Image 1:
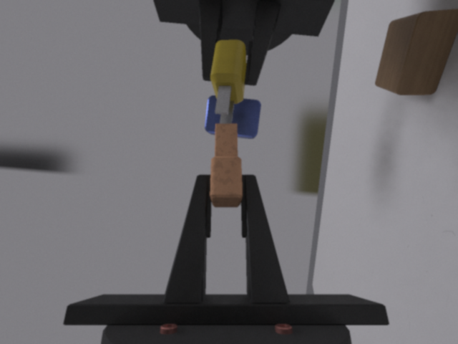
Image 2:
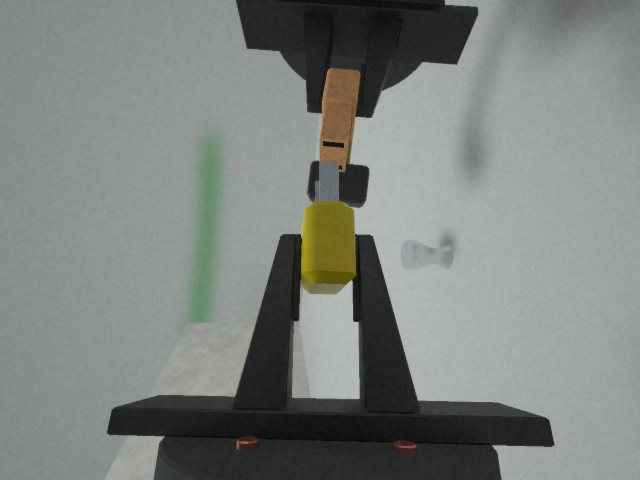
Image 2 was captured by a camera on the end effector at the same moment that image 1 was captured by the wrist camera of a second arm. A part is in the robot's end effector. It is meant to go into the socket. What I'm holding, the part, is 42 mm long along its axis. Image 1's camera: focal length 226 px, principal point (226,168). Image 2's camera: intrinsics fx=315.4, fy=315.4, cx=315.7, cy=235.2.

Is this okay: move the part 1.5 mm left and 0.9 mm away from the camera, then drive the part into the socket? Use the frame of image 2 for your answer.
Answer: Not yet. That move goes the wrong way. Swing the part's back end 7° left and 4° towards the camera, pivoting on its tip. Roll it 8° counterclockwise, as seen from its back end. Shift the part 1.5 mm right and 0.9 mm away from the camera. Then guide it straight in.
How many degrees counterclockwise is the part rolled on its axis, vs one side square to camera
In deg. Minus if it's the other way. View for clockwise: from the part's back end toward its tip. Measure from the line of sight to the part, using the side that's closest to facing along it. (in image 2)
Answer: -8
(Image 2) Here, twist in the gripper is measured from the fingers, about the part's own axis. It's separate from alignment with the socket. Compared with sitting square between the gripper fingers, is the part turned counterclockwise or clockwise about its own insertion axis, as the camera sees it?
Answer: Clockwise
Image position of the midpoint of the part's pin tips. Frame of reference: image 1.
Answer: (223,120)
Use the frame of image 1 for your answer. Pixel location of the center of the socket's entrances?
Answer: (226,133)
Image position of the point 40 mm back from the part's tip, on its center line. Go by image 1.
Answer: (232,56)
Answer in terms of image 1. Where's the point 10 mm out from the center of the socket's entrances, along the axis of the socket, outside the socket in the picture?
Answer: (226,116)
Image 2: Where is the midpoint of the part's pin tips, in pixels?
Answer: (326,172)
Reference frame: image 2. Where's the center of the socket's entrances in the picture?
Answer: (333,156)
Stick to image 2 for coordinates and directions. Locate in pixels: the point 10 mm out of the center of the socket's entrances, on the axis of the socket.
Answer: (329,178)
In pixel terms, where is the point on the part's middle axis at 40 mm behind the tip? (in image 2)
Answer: (325,283)
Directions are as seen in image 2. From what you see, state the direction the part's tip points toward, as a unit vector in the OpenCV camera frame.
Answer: [0.02, -0.94, 0.34]
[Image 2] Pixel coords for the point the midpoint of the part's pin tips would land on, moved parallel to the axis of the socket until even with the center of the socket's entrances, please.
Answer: (329,154)
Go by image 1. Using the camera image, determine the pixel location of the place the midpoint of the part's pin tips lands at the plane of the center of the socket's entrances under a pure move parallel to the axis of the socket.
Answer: (223,134)
